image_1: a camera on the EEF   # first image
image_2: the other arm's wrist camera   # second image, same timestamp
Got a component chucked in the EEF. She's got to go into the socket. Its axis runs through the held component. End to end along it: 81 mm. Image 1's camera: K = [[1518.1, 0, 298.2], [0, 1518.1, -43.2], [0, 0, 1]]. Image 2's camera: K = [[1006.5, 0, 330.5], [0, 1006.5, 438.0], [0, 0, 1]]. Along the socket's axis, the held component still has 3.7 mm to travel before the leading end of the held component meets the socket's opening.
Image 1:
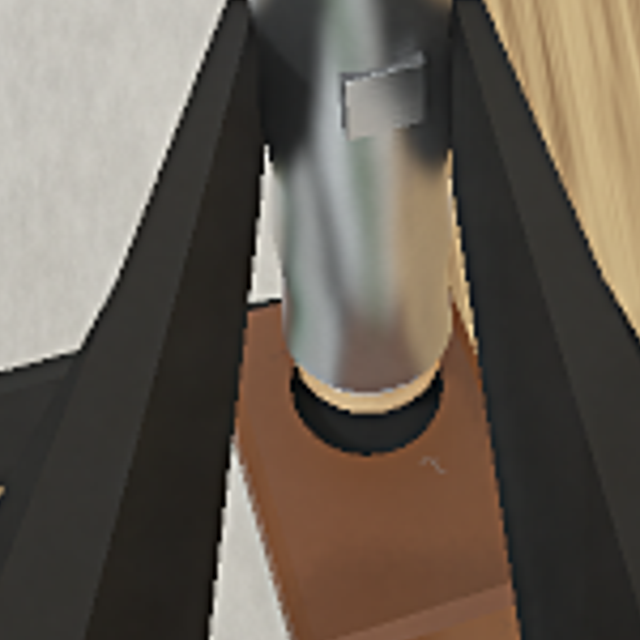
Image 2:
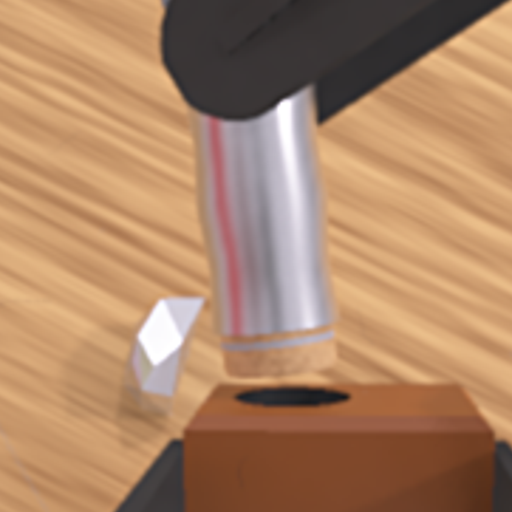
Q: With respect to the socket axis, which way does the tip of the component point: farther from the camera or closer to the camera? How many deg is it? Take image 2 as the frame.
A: 1 deg closer
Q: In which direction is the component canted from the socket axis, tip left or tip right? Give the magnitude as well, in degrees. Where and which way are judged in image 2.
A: 6 deg right
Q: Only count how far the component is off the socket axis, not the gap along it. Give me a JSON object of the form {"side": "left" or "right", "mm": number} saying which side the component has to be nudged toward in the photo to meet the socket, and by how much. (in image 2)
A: {"side": "right", "mm": 1.6}
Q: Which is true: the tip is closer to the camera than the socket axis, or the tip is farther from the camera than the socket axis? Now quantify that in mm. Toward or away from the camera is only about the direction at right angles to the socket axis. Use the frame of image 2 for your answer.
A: 0.8 mm farther
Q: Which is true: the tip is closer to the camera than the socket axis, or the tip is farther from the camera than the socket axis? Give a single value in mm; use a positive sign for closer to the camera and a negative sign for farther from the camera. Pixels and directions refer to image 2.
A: -0.8
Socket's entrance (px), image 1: x=366, y=382
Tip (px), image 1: x=368, y=351
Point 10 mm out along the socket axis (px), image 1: x=365, y=337
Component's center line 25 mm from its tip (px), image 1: x=360, y=200
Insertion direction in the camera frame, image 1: [0.05, 0.68, 0.73]
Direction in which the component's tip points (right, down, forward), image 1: [0.06, 0.75, 0.66]
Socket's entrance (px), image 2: x=292, y=396
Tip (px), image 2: x=281, y=369
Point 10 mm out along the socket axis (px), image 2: x=292, y=324
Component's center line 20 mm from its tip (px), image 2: x=264, y=223
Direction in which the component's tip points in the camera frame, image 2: [0.10, 0.97, 0.20]
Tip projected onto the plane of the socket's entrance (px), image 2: x=281, y=395
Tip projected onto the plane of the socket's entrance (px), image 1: x=368, y=367
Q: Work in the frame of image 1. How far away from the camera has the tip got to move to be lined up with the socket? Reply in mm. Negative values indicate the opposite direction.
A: -1.8
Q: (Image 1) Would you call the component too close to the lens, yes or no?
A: No
